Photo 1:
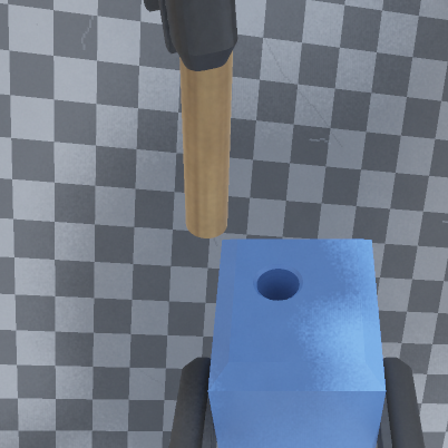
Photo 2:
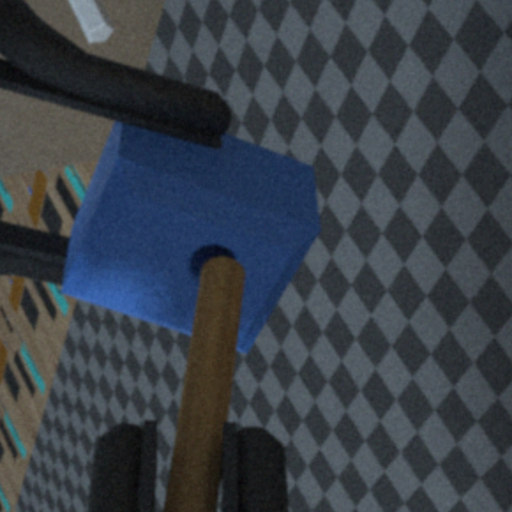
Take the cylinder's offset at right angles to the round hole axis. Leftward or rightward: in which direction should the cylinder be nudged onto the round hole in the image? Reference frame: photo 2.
Leftward
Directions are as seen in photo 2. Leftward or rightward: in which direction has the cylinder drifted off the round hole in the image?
Rightward
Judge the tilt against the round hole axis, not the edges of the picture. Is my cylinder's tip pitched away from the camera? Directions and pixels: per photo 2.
No.
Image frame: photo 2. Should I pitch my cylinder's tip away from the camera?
Yes.
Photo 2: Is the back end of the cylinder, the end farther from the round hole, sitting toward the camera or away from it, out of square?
Away from it
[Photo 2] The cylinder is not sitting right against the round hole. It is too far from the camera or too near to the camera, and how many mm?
Too near to the camera, by 7.8 mm.
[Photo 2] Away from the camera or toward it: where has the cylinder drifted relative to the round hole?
Toward it
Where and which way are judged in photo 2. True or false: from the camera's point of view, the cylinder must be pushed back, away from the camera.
True
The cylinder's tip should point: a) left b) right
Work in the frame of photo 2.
a
